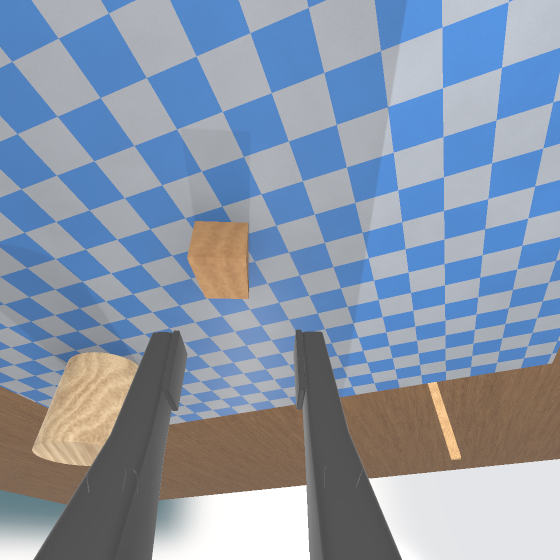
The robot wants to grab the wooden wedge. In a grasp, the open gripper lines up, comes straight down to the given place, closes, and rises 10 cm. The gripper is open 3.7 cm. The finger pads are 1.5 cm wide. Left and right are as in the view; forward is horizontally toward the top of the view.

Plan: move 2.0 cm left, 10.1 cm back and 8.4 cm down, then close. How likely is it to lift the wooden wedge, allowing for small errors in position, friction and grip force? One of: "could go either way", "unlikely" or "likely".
unlikely

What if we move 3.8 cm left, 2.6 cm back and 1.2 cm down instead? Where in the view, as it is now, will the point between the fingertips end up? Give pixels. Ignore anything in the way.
[152, 351]

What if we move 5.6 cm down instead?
[246, 231]
